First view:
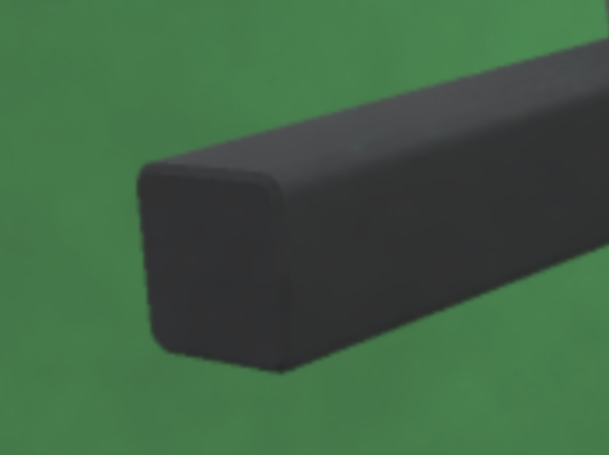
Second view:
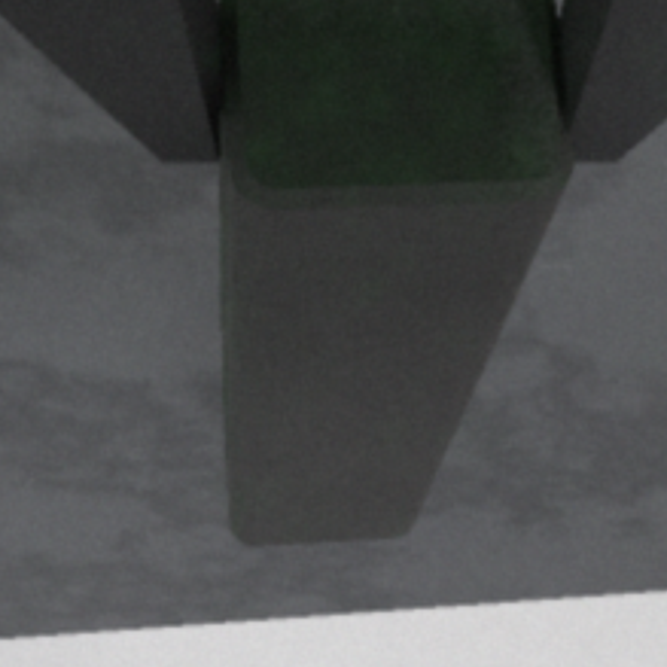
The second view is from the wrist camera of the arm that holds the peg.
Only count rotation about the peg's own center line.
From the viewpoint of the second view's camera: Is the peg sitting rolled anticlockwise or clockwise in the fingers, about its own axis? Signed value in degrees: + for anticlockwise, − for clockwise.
4.2

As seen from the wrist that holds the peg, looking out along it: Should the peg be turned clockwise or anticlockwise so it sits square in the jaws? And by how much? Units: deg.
4.2° clockwise

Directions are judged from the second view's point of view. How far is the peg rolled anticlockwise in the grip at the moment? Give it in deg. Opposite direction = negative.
4.2

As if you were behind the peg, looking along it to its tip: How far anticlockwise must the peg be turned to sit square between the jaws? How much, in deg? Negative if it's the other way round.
-4.2
